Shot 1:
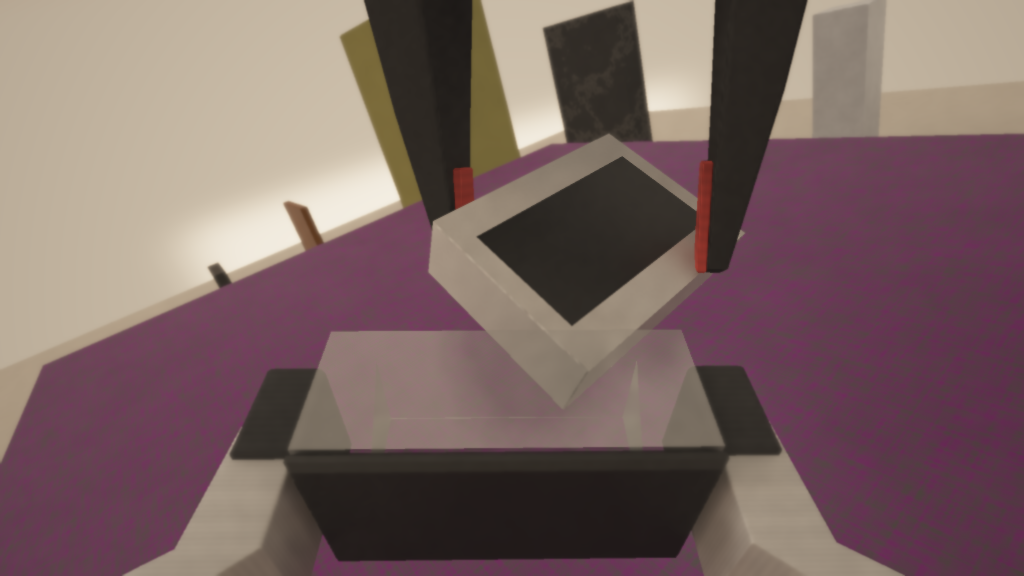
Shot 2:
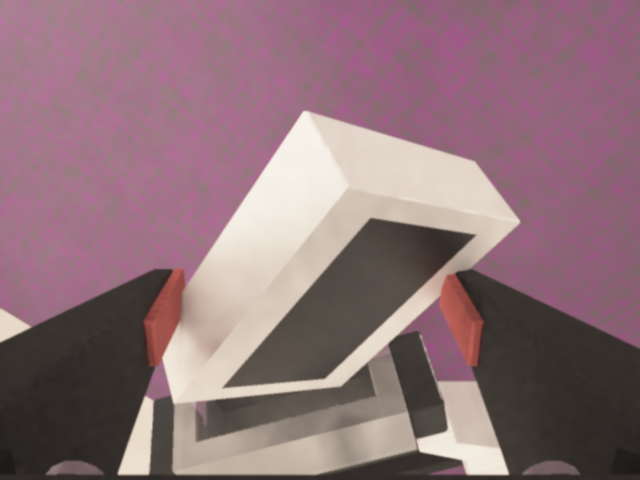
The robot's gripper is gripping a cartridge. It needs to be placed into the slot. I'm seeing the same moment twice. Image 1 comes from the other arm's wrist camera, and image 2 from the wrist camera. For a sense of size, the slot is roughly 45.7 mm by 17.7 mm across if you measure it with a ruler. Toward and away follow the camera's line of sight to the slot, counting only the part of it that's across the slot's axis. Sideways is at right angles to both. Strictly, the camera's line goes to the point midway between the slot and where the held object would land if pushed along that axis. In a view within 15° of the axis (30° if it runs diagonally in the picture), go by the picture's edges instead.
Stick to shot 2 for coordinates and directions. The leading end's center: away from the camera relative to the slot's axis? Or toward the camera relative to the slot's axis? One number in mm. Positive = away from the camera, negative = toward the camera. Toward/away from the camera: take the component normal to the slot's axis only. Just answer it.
-1.5

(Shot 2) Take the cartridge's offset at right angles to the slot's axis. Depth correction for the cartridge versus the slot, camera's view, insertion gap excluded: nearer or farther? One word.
farther

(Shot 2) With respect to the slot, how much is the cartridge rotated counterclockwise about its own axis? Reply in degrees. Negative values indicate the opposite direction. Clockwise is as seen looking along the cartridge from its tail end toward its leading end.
15

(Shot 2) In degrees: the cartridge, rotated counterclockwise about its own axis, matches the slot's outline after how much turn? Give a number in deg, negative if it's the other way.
-15

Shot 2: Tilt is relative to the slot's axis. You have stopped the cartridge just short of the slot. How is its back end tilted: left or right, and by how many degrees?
Right, 42°

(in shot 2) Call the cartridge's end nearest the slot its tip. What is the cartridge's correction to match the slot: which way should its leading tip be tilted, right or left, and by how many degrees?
Right, 42 degrees

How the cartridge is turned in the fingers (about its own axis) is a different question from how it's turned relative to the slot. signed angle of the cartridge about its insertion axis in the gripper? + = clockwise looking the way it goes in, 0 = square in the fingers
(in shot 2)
-25°

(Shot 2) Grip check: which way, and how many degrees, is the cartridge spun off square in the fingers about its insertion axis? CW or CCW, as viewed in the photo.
CCW 25°

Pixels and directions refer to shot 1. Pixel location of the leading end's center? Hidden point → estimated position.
[496, 315]

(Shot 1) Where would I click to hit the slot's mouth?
[507, 387]

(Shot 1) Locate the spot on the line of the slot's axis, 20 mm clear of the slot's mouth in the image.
[506, 313]

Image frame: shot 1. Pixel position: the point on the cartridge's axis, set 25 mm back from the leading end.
[573, 262]

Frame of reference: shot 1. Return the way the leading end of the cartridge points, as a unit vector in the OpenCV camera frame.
[-0.71, 0.47, -0.53]

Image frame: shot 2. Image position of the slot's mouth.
[281, 385]

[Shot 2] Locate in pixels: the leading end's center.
[254, 361]

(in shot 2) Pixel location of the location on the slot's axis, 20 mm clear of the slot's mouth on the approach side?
[258, 344]

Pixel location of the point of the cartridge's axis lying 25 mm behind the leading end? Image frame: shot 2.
[310, 298]

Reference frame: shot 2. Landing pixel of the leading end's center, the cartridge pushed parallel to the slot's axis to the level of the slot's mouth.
[274, 395]

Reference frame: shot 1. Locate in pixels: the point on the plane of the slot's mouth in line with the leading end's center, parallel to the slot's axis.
[495, 379]
